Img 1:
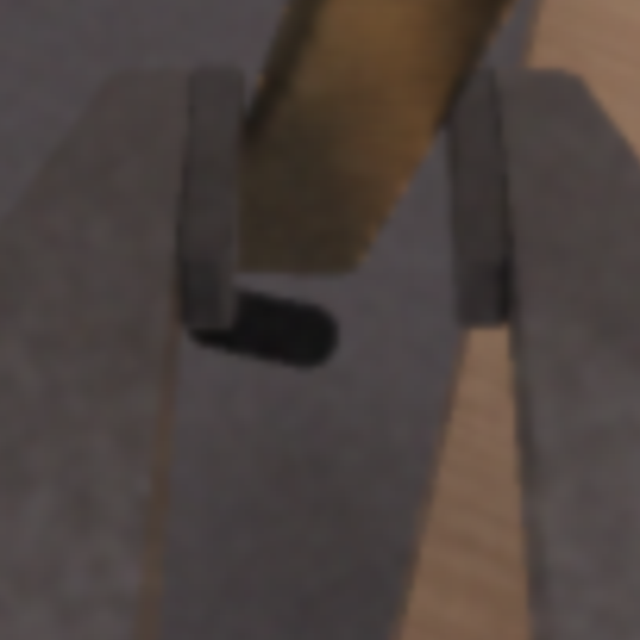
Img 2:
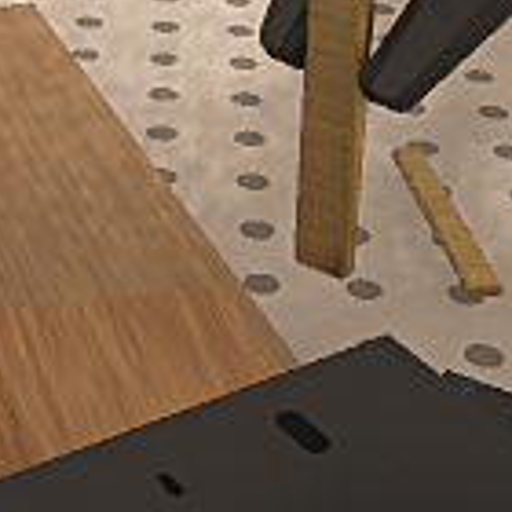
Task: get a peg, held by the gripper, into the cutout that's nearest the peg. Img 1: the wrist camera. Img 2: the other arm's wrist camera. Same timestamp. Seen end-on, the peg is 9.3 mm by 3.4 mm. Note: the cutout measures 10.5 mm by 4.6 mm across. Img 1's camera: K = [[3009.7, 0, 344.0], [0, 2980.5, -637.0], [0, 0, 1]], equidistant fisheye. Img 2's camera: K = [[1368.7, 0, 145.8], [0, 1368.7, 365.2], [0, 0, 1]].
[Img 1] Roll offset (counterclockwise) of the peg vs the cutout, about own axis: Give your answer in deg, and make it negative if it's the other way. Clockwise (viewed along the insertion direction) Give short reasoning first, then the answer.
Across its lower end, its midline runs from (211, 245) to (355, 250)
Matched to the cutout, that would run from (213, 230) to (353, 265)
So it's rolled about 13° counterclockwise
Answer: +13
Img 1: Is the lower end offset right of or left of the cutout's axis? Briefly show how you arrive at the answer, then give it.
Lower end at (283, 247), cutout at (260, 326)
Gap along the axis ≈ 26.7 mm
Pushed straight in, it lands at (291, 352)
Its miss has a component of 30.8 px right
Scale that way ≈ 15.33 px/mm
Offset = 30.8 / 15.33 = 2.0 mm
Answer: right
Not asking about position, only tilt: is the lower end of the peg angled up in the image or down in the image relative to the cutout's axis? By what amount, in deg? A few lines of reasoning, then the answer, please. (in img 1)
Lower end at (283, 247)
30 mm back along its center line: (347, 113)
If it were straight, that would be at (271, 86)
The difference has a component of 25.1 px down in the image
At about 19.58 px/mm, that's 25.1 / 19.58 = 1.3 mm
Its tail end leans asin(1.3 / 30) = 2° that way, so its lower end points up in the image
Answer: 2° up
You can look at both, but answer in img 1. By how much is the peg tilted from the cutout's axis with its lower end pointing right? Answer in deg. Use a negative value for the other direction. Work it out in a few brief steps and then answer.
Lower end at (283, 247)
30 mm back along its center line: (347, 113)
If it were straight, that would be at (271, 86)
The difference has a component of 75.6 px right
At about 21.0 px/mm, that's 75.6 / 21.0 = 3.6 mm
Its tail end leans asin(3.6 / 30) = 7° that way, so its lower end points left
Answer: -7
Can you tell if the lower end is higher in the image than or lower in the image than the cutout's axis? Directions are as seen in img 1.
lower
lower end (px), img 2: (323, 268)
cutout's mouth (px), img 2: (302, 431)
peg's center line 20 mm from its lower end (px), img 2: (332, 128)
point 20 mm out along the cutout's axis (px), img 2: (320, 320)
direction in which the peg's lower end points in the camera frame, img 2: [0.01, 0.86, 0.51]
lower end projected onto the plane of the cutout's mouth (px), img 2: (300, 419)
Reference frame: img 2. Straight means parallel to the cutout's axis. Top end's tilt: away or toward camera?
away
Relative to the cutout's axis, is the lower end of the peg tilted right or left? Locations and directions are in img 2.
right
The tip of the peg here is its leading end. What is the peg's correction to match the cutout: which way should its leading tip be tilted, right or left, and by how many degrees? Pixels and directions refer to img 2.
Left, 4 degrees
